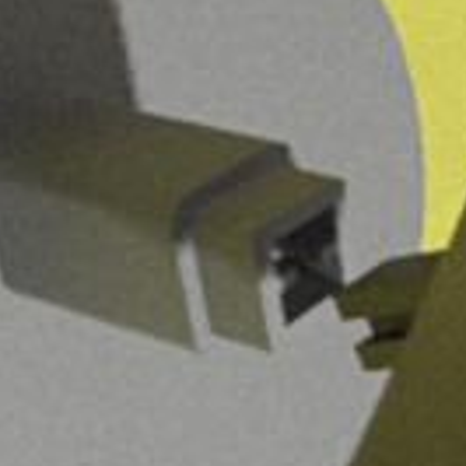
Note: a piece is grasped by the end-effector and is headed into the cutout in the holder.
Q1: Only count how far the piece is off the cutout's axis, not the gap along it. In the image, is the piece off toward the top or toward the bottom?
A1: Bottom
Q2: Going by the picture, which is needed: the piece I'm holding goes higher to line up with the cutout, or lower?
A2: higher
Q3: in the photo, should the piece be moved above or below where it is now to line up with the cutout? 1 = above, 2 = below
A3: 1
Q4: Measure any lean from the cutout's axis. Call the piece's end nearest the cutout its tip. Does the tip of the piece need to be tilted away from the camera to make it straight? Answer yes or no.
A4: no
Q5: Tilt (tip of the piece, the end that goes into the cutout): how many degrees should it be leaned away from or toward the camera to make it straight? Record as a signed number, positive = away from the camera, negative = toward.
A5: -13°
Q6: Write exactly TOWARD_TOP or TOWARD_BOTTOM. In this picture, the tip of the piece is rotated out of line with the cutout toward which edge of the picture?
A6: TOWARD_BOTTOM
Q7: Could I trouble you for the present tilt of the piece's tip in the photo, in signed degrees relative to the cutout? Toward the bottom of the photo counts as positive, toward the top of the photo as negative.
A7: +16°
